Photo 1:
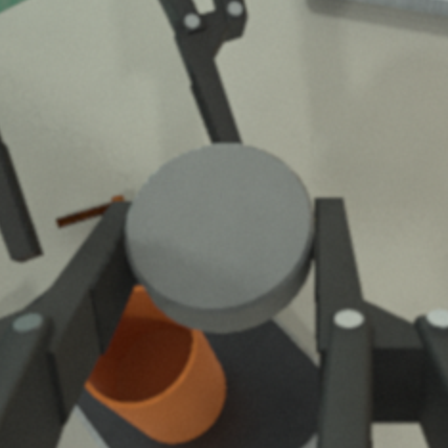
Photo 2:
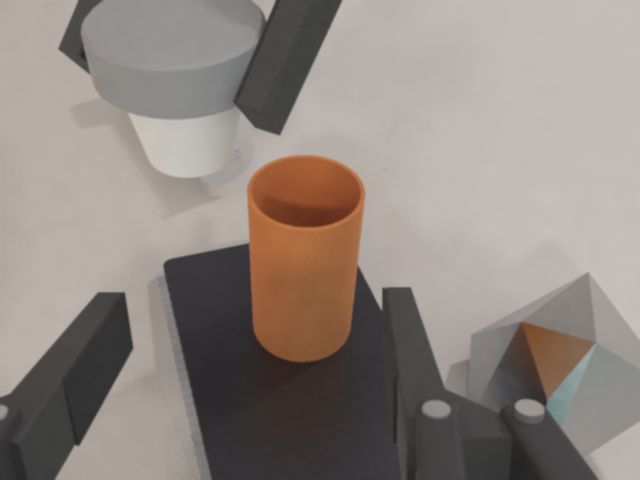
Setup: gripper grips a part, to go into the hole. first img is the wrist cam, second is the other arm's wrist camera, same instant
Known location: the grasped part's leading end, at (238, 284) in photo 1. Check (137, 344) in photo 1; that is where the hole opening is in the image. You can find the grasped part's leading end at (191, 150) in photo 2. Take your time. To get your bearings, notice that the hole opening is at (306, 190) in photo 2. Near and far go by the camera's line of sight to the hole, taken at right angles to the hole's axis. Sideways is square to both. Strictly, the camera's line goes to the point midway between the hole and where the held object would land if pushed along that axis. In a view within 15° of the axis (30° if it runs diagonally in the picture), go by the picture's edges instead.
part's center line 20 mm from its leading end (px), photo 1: (229, 253)
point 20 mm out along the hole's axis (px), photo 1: (117, 321)
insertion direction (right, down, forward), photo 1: [0.04, 0.53, 0.85]
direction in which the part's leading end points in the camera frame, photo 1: [0.04, 0.54, 0.84]
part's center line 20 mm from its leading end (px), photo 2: (183, 85)
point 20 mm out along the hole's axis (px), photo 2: (308, 131)
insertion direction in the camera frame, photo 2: [-0.04, 0.72, 0.69]
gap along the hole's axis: 12.0 mm
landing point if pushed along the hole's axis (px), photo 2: (195, 184)
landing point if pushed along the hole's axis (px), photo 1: (243, 299)
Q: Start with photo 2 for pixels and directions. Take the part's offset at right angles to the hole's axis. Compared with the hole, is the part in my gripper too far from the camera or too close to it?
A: It's too far from the camera.
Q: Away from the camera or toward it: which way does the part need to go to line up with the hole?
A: toward
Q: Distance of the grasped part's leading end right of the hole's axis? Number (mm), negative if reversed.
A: -31.0
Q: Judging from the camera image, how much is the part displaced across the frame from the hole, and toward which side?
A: 31.0 mm toward the left
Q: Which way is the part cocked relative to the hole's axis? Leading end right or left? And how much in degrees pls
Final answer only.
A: 0 degrees
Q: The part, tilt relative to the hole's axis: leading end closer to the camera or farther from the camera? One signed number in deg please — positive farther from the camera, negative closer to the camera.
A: 1
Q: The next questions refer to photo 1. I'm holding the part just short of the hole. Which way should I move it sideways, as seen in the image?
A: Left.
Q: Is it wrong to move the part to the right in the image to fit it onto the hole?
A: Yes
